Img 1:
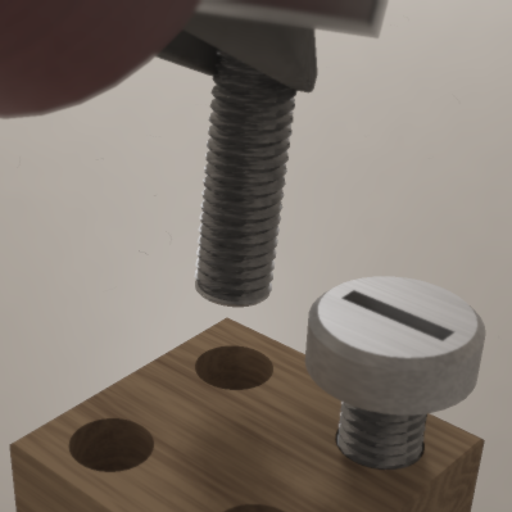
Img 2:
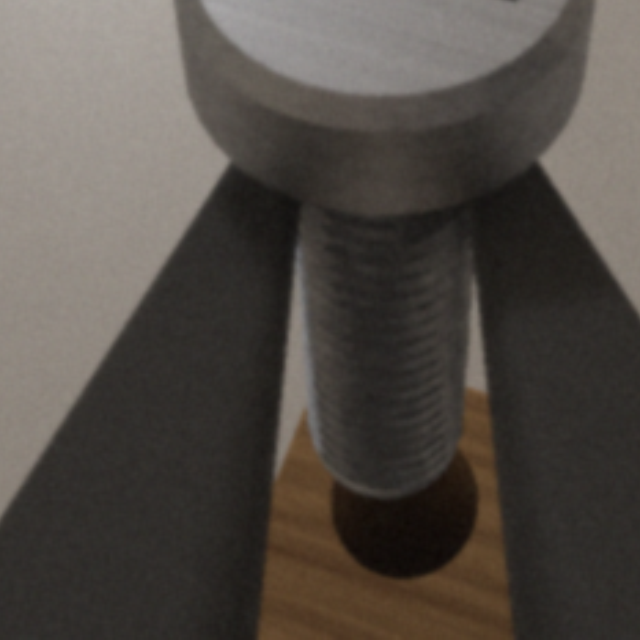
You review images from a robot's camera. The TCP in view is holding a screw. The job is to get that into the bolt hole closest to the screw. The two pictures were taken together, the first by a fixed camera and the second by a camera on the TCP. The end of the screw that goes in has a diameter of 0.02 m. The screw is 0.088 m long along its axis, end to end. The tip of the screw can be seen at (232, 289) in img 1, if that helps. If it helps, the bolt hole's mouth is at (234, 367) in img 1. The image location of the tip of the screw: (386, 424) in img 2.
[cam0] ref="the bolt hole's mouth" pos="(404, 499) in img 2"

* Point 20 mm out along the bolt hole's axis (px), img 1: (236, 303)
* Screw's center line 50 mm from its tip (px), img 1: (252, 100)
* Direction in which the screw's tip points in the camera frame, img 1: [-0.02, 0.86, 0.51]
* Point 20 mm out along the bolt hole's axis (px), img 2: (398, 439)
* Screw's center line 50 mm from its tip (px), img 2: (385, 195)
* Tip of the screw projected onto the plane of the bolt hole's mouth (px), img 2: (394, 496)
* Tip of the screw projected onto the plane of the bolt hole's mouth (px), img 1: (229, 365)
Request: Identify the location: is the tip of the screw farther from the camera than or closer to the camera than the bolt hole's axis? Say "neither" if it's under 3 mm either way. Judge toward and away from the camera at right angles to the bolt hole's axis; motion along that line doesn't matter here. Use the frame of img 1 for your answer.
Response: neither
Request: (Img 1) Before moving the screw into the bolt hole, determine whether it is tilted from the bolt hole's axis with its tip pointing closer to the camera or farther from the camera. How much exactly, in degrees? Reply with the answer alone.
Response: Closer, 2°
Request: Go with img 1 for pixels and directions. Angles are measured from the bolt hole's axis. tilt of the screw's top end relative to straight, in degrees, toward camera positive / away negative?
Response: -2°
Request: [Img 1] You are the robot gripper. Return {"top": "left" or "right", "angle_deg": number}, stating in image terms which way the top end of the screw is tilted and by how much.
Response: {"top": "right", "angle_deg": 4}
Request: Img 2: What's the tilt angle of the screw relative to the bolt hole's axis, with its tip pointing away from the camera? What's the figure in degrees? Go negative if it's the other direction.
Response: -3
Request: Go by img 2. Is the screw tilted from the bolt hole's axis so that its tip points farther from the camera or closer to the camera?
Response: Closer
